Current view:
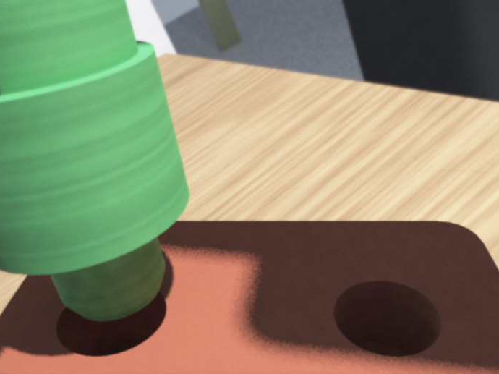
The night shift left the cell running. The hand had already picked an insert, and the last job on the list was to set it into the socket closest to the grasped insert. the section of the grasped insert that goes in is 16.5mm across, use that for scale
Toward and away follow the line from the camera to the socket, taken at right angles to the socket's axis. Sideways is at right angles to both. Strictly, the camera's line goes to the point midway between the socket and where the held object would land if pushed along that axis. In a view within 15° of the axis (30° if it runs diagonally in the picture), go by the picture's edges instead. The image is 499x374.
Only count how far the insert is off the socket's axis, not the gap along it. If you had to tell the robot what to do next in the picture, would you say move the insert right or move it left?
I'd say move it left.

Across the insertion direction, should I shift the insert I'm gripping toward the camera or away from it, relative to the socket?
I should shift it toward the camera.

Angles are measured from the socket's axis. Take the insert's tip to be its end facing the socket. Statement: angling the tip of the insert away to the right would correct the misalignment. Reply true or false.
false

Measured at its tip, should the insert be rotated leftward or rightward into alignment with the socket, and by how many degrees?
Leftward, 5°

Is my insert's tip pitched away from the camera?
No.

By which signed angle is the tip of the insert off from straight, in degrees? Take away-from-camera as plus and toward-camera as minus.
-5°

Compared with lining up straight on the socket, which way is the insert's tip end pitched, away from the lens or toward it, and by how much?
Toward the lens, 5°
